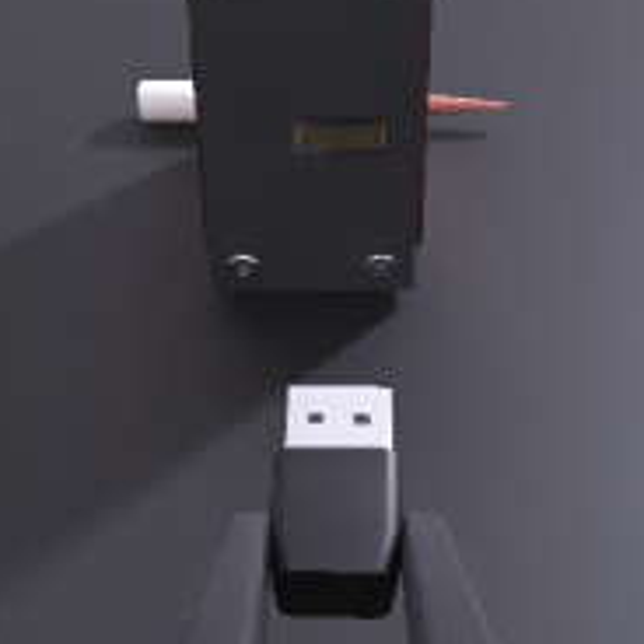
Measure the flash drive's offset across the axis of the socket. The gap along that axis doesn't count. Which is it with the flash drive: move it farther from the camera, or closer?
Move it farther from the camera, 6.1 mm.
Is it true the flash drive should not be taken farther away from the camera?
No
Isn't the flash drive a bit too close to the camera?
Yes
